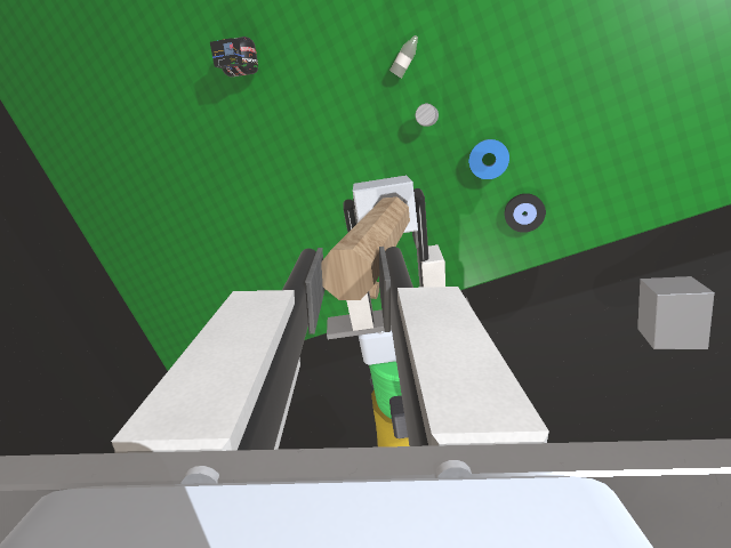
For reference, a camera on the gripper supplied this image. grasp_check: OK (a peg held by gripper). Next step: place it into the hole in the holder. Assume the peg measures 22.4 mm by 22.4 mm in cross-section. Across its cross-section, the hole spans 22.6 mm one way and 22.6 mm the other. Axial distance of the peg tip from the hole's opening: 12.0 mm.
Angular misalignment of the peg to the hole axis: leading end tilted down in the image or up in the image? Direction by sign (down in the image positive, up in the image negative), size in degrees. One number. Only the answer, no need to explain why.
-3

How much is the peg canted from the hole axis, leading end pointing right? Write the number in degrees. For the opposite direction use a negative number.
15

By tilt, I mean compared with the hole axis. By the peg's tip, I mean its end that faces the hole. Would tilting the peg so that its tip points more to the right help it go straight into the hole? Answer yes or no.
no
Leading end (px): (391, 214)
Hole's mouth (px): (390, 211)
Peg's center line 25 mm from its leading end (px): (383, 225)
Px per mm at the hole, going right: 1.5
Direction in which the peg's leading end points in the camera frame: [0.25, -0.38, 0.89]
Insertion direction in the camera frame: [-0.01, -0.33, 0.94]
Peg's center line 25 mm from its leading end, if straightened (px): (395, 223)
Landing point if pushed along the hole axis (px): (390, 211)
